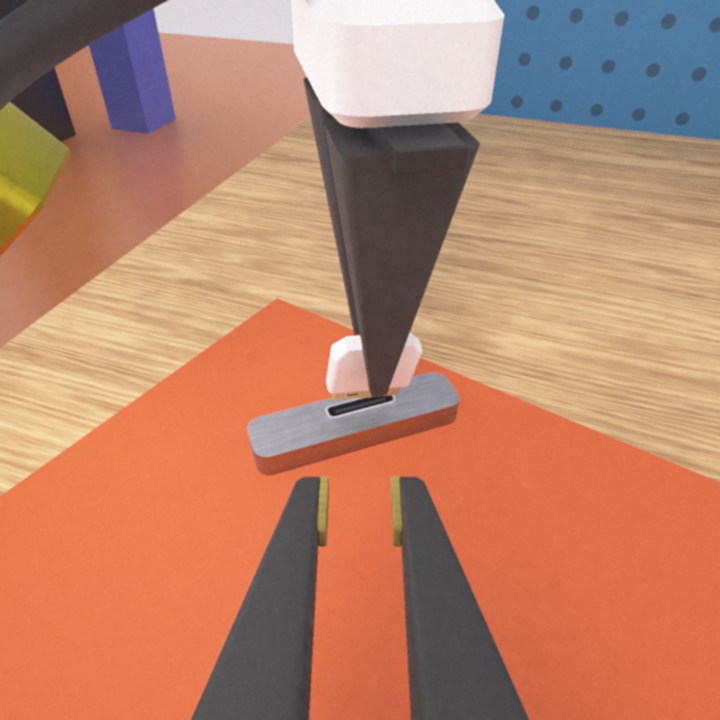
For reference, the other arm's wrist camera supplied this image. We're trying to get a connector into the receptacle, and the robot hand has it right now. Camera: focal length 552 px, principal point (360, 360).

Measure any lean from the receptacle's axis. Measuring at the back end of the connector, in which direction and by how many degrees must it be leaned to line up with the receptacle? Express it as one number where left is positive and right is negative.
+7°

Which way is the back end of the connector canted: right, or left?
It's canted right.

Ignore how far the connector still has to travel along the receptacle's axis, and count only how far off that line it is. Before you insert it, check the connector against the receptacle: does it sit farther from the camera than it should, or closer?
Closer

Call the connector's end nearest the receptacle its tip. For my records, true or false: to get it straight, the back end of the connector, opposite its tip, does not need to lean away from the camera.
False

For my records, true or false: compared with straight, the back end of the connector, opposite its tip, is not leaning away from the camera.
True

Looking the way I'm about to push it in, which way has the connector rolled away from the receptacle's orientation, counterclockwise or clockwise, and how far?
Clockwise, 9°.

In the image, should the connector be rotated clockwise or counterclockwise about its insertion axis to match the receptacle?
counterclockwise

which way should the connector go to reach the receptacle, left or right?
left
